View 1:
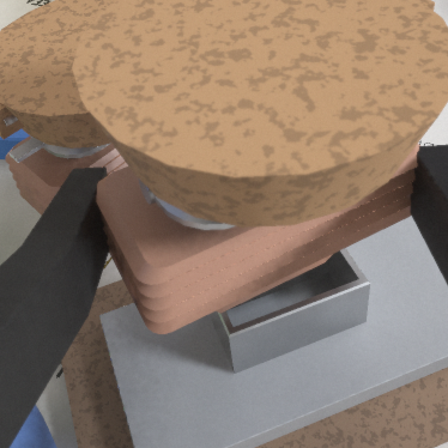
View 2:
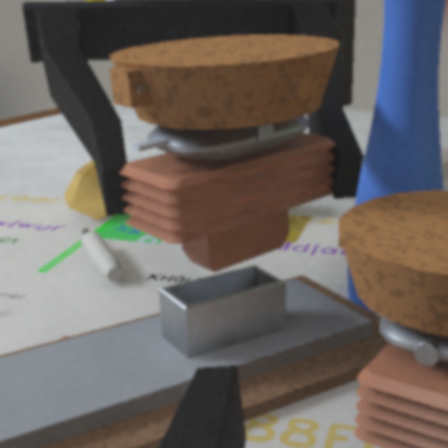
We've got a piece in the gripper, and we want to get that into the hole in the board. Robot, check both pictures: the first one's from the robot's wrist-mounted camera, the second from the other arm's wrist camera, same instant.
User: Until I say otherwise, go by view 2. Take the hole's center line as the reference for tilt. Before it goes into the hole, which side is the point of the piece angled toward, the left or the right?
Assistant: It's angled toward the right.
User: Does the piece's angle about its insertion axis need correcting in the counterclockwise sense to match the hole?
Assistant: No.
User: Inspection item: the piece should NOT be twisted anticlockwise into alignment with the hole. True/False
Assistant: True
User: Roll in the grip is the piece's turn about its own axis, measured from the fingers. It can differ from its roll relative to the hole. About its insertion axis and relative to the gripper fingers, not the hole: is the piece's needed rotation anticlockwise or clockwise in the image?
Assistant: clockwise
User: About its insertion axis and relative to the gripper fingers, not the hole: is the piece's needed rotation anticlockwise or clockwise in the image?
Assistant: clockwise
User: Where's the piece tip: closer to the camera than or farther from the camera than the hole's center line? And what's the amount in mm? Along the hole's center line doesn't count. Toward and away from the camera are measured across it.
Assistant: 3 mm farther
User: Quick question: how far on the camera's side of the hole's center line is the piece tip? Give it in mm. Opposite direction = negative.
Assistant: -3
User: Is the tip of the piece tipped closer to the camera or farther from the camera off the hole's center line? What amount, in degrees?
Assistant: 1.1° farther
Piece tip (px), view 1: (260, 267)
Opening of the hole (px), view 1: (283, 278)
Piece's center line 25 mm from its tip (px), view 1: (259, 185)
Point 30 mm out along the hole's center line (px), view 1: (280, 186)
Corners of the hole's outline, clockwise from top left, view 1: (211, 278), (329, 235), (359, 279), (233, 327)
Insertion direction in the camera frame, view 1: [0.13, 0.77, 0.63]
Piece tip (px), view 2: (237, 254)
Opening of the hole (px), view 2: (222, 284)
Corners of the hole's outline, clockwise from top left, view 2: (166, 288), (253, 266), (278, 280), (188, 304)
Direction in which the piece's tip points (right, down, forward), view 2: [0.05, 0.90, 0.43]
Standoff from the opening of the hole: 8 mm
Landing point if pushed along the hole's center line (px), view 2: (238, 279)
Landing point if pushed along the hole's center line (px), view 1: (262, 289)
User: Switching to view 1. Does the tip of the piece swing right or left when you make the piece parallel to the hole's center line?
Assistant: Right
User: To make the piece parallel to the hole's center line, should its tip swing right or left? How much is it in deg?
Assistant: 2.5° right
